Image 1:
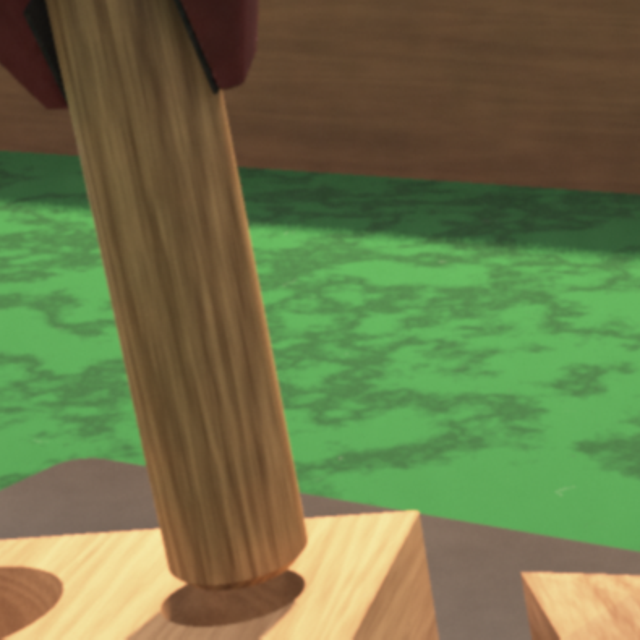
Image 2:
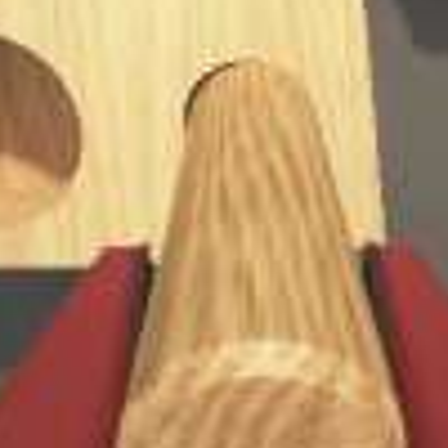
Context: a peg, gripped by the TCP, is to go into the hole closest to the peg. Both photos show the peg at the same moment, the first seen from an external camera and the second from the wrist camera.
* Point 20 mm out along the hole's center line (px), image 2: [244, 145]
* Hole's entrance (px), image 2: [245, 120]
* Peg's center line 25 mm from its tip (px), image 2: [255, 161]
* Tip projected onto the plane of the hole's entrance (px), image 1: [245, 592]
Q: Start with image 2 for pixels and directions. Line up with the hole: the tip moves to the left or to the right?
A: Left
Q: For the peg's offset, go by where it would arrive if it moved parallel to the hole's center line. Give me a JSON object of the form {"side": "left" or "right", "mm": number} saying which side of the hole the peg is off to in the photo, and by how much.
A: {"side": "right", "mm": 1.5}
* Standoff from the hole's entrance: 4.5 mm
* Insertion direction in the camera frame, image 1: [0.15, 0.97, 0.19]
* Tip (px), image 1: [240, 564]
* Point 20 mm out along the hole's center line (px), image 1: [210, 468]
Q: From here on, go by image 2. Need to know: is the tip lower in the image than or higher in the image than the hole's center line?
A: Higher
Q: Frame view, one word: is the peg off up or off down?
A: up
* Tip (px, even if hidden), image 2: [254, 118]
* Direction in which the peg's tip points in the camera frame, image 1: [0.16, 0.95, 0.25]
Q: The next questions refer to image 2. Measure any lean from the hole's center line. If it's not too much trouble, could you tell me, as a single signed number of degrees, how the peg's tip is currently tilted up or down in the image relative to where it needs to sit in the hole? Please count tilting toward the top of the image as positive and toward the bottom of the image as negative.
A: +3.6°
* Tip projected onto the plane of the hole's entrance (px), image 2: [254, 114]
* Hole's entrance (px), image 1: [233, 595]
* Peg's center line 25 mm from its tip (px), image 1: [208, 408]
